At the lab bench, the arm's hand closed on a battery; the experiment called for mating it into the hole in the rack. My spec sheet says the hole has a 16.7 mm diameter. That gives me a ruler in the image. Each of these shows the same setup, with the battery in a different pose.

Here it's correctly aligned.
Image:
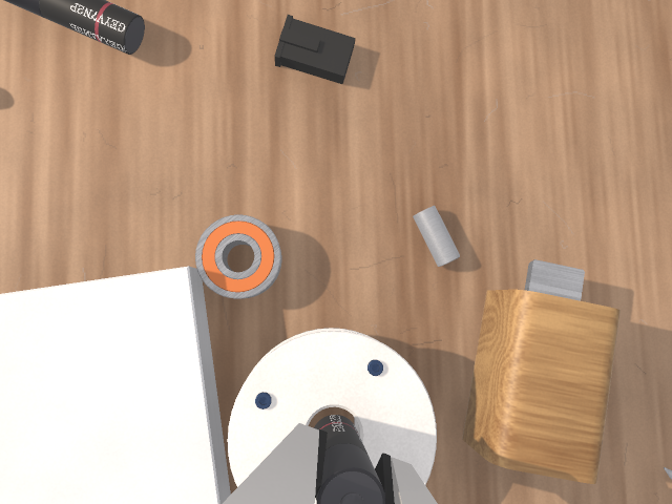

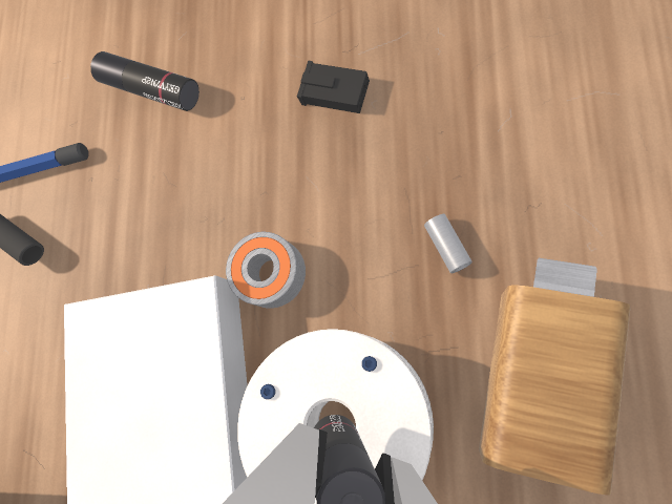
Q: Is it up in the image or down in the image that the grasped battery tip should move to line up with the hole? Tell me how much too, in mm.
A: up, 2 mm
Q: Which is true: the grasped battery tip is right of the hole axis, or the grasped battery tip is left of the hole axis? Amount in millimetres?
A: right, 4 mm
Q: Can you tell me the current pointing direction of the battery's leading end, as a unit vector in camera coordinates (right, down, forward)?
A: [-0.09, 0.10, 0.99]

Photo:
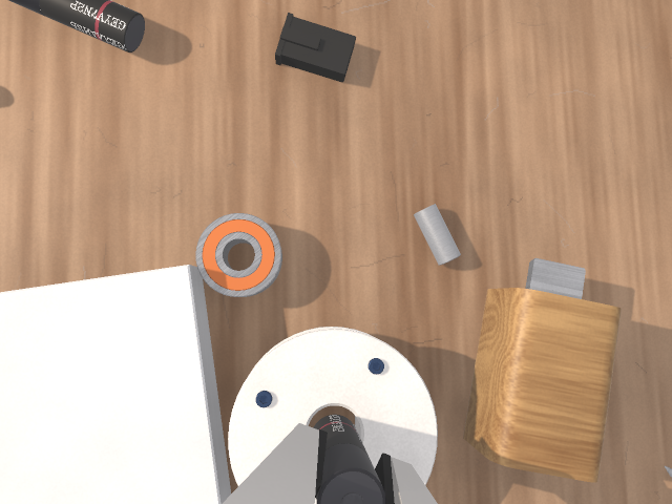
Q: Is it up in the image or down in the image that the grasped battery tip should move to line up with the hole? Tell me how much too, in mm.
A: 0 mm
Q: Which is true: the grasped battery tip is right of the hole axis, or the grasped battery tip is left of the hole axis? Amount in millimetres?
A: 0 mm
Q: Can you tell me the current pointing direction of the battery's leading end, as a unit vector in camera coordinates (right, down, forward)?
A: [-0.09, 0.09, 0.99]

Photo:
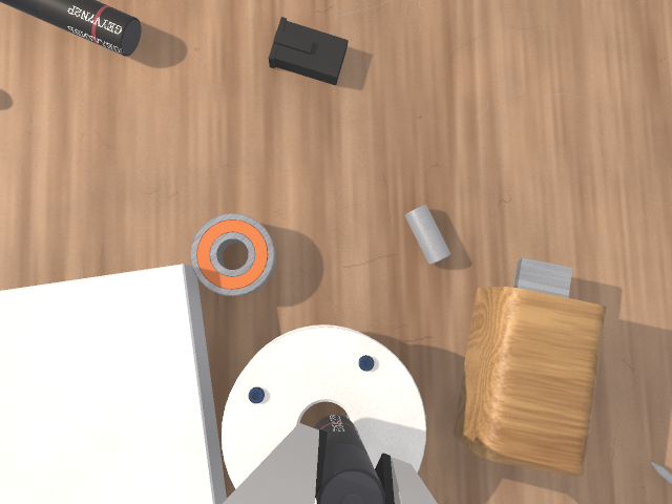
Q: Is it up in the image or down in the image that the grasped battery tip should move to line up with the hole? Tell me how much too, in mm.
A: up, 1 mm
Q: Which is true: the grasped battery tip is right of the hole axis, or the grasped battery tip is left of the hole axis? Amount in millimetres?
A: right, 2 mm
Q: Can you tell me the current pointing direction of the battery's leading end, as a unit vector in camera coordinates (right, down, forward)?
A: [-0.09, 0.10, 0.99]

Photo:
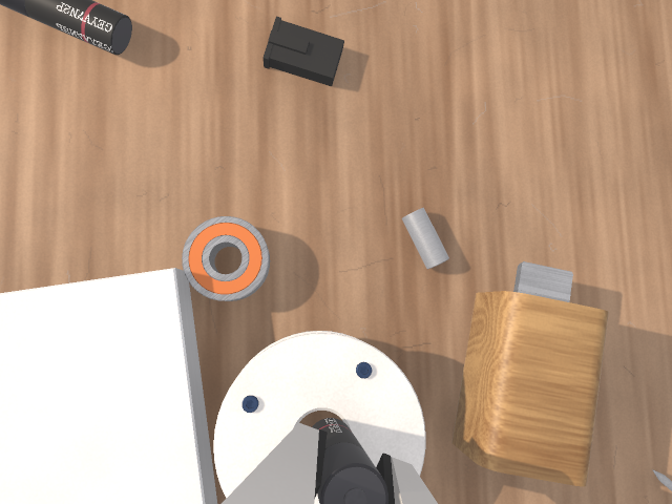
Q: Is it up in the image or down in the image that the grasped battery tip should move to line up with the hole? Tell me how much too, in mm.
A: 0 mm
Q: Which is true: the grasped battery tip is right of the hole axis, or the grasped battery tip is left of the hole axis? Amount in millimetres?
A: right, 2 mm
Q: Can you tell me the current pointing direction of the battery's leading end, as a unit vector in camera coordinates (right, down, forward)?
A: [-0.13, 0.13, 0.98]

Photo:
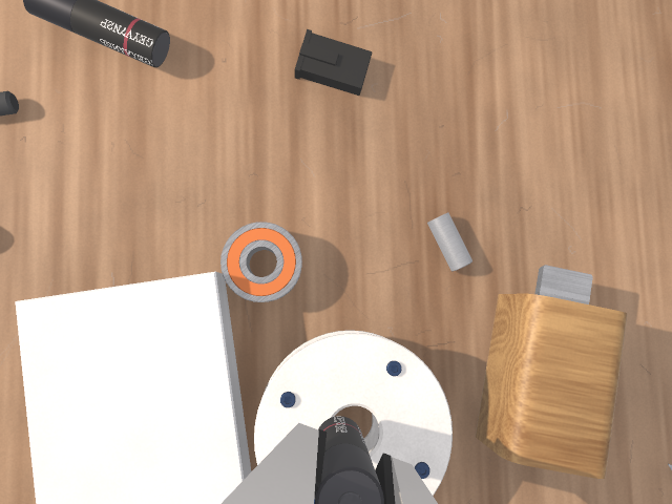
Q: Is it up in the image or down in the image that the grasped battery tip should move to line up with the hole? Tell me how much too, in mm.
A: down, 1 mm
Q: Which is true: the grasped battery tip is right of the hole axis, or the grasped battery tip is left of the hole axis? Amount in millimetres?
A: left, 6 mm
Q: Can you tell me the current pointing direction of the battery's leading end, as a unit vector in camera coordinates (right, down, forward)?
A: [-0.05, 0.11, 0.99]
